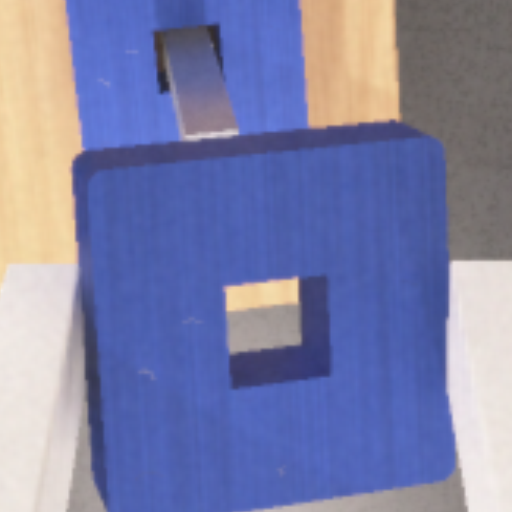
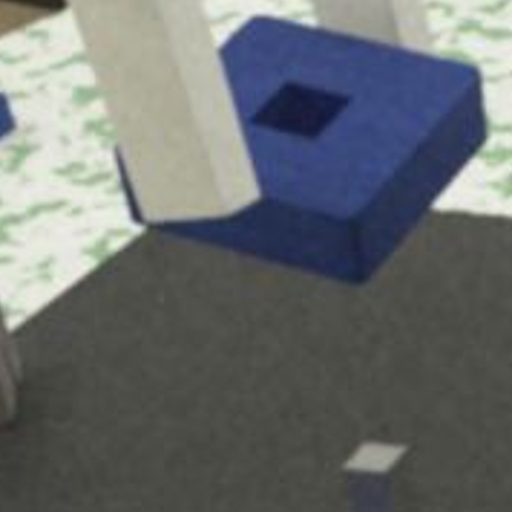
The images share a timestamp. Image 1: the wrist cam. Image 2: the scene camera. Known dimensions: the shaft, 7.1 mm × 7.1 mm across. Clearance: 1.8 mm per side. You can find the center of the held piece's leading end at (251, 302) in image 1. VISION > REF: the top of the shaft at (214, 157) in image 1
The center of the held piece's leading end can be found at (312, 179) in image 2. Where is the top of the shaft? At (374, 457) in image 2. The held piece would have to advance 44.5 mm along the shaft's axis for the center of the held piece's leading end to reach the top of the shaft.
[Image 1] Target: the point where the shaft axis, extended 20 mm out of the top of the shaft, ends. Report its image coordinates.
(230, 216)
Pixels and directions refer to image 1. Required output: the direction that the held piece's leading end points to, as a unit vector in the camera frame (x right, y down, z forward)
[-0.25, -0.12, 0.96]
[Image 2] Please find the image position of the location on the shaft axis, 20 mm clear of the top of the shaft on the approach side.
(346, 338)
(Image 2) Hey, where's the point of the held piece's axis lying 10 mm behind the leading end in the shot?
(301, 116)
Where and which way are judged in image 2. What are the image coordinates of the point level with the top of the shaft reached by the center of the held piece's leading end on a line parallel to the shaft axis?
(378, 457)
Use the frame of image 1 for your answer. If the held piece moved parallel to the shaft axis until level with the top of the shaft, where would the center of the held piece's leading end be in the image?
(212, 153)
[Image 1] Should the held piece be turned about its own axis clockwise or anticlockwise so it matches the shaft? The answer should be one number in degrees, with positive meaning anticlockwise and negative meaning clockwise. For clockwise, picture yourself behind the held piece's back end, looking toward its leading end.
+3
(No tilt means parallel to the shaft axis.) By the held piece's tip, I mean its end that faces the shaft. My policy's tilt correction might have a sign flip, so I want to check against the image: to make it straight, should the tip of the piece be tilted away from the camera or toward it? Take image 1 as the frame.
The tip should be tilted toward the camera.
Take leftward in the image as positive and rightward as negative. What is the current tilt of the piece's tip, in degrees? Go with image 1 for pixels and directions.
10°
